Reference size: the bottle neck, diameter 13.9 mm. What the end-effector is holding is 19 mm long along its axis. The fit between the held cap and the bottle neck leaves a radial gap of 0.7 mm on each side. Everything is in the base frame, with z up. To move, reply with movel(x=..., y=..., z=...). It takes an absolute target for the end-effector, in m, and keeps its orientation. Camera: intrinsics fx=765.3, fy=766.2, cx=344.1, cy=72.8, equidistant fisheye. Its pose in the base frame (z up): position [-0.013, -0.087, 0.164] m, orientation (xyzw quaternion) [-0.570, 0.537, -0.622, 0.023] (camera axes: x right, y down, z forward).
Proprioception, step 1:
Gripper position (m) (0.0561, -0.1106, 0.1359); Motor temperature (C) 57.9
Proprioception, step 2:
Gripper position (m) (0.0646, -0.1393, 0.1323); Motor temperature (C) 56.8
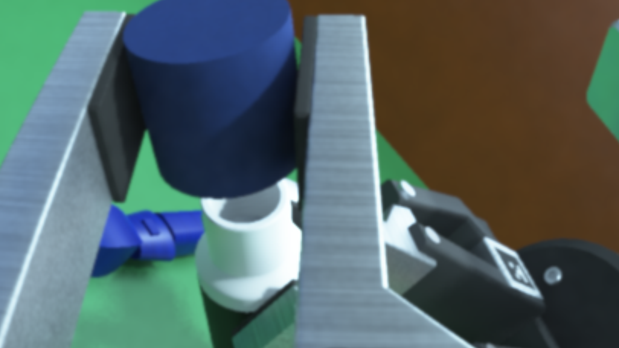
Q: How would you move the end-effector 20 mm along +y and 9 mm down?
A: movel(x=0.0646, y=-0.1193, z=0.1233)
